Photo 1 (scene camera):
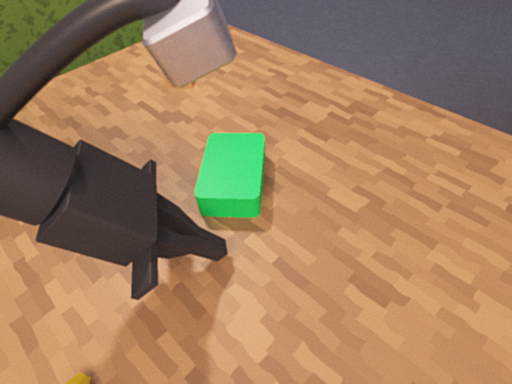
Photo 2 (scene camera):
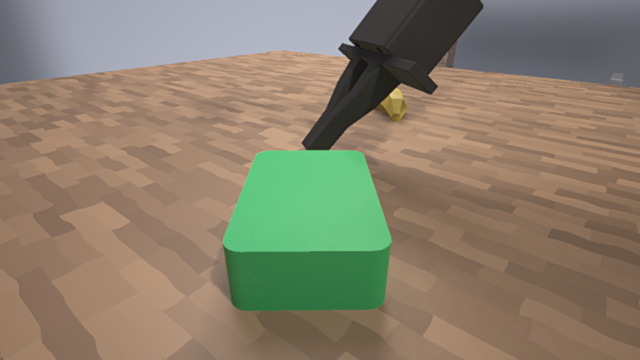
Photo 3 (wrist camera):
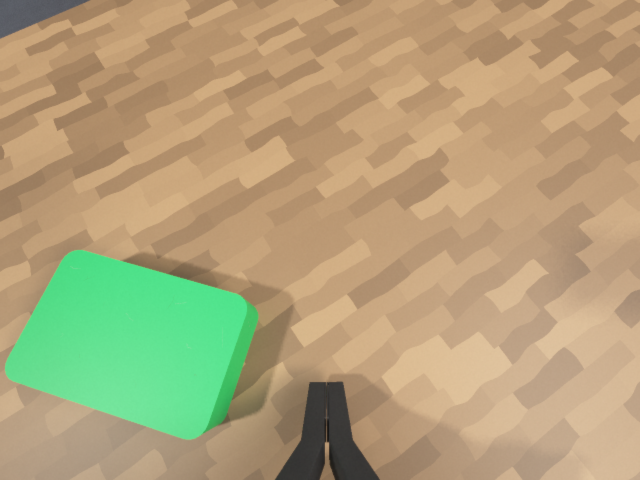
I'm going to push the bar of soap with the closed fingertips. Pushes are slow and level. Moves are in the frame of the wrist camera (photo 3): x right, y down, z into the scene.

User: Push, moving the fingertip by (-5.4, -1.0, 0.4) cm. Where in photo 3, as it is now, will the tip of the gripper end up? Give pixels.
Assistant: (207, 367)

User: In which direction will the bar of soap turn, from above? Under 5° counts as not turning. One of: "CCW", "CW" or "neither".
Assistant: neither

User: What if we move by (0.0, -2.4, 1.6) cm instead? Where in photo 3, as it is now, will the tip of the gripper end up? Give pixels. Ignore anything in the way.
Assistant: (325, 329)

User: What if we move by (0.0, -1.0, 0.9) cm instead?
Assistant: (326, 361)

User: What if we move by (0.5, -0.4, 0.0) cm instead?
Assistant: (337, 383)

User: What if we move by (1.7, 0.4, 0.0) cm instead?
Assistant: (365, 402)
